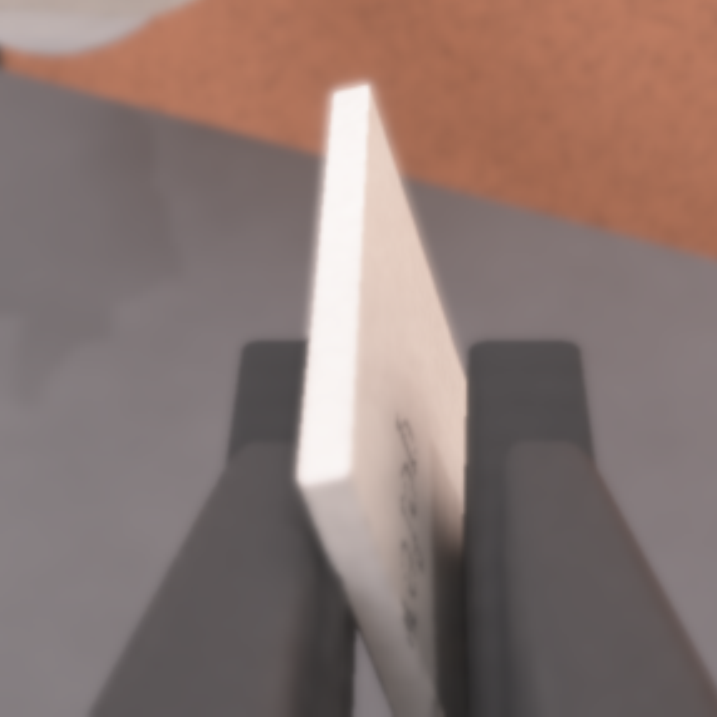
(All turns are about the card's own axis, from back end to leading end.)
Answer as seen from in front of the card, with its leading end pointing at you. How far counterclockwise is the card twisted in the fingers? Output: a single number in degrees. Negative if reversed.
-15
